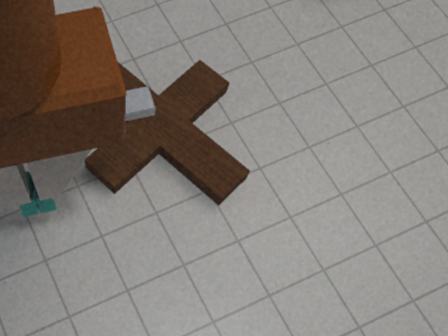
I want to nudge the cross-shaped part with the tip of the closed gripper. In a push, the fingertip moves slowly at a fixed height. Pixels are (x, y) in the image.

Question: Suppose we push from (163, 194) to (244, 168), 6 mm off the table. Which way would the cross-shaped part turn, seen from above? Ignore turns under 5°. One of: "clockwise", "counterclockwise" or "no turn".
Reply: counterclockwise
